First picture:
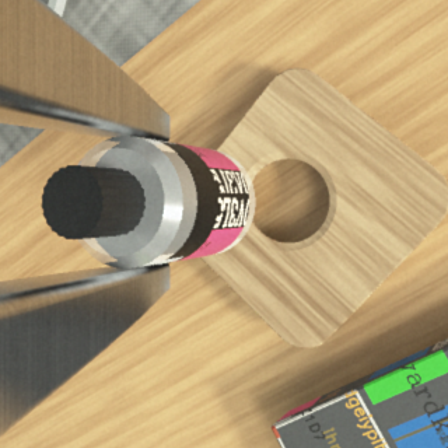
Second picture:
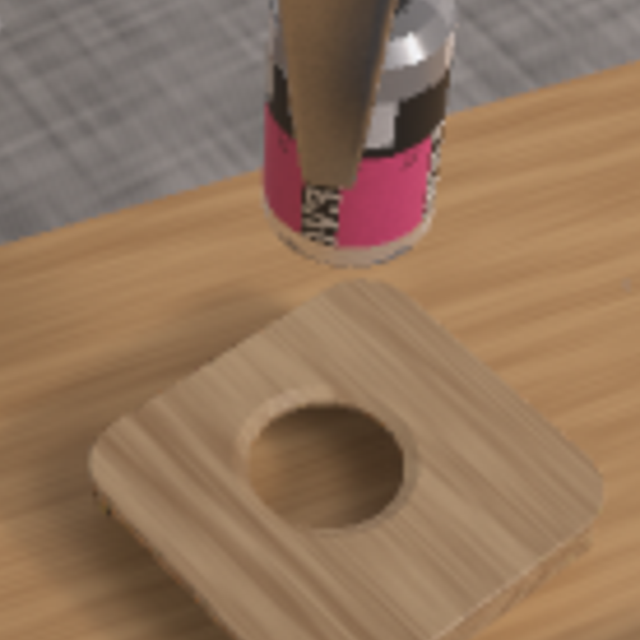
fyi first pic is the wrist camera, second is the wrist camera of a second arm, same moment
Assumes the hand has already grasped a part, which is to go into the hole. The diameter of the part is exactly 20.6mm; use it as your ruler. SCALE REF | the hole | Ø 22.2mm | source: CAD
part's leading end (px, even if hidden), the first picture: [208, 202]
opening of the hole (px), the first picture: [286, 200]
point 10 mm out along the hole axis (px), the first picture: [274, 200]
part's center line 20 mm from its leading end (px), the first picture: [163, 202]
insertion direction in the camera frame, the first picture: [0.48, -0.01, 0.88]
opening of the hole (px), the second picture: [326, 459]
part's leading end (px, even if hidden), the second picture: [346, 214]
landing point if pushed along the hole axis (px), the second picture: [326, 461]
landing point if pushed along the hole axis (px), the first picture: [286, 202]
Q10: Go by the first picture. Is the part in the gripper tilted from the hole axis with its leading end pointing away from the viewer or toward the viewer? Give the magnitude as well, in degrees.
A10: 0°
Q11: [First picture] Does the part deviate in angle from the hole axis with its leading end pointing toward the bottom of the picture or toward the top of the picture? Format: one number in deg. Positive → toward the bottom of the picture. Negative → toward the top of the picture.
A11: 0
